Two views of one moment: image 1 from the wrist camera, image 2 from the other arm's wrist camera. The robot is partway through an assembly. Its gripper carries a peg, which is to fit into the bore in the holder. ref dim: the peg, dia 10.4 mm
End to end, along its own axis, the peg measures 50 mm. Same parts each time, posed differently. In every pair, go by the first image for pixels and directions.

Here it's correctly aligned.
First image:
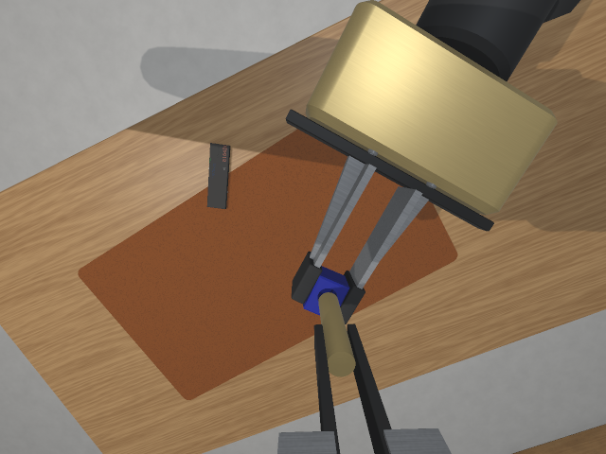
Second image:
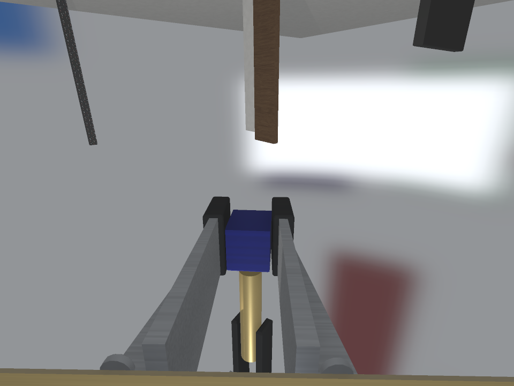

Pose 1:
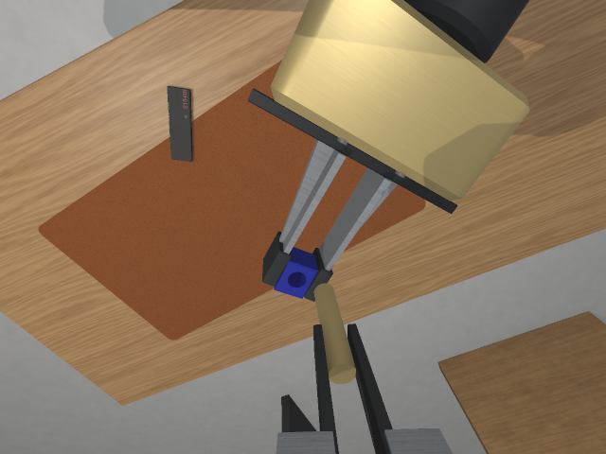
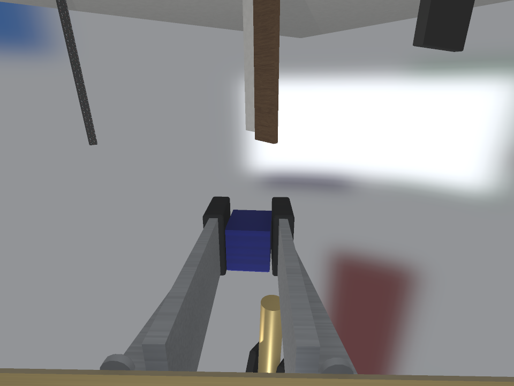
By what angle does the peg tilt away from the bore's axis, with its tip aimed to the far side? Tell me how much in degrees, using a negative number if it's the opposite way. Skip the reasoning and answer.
2
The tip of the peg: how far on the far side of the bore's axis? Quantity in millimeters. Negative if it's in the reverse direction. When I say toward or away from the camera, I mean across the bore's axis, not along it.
-1
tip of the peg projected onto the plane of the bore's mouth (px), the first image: (319, 274)
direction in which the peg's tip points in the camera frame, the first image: [-0.07, -0.41, 0.91]

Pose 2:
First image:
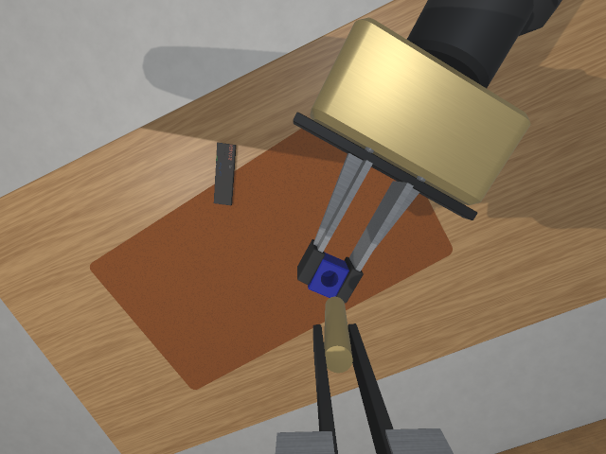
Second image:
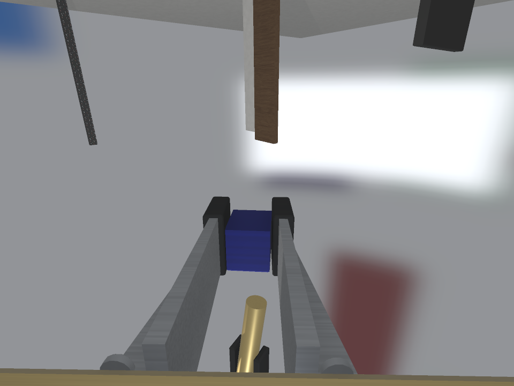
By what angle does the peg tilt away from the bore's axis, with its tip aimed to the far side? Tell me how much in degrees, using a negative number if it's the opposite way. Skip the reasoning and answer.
6
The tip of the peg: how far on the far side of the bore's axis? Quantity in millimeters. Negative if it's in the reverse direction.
5
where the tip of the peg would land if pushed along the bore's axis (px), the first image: (330, 286)
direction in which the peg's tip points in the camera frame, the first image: [0.08, -0.13, 0.99]
